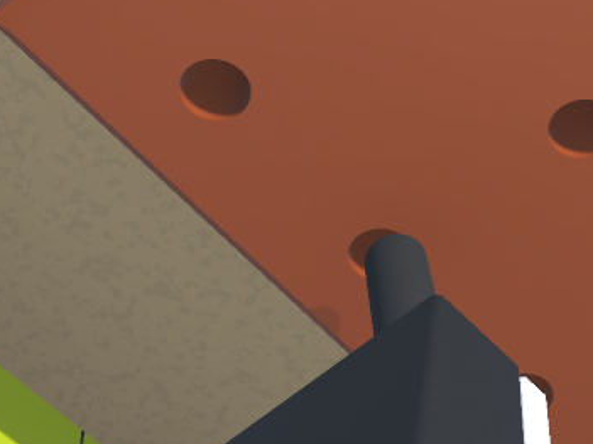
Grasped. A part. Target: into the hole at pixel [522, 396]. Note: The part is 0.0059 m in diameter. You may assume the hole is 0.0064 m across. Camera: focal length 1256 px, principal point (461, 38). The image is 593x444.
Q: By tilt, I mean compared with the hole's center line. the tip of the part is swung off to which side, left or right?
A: left
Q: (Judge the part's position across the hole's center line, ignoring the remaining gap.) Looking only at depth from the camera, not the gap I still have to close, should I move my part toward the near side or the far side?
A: Toward the far side.
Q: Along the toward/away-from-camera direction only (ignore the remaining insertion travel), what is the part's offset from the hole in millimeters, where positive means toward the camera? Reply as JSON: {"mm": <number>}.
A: {"mm": 20.7}
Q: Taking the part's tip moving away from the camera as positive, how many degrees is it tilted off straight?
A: 9.7°
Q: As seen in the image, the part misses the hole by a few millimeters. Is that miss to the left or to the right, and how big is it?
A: To the left, 11.9 mm
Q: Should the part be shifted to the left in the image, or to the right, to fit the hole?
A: It should be shifted to the right.
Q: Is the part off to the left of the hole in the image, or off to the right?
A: It's off to the left.
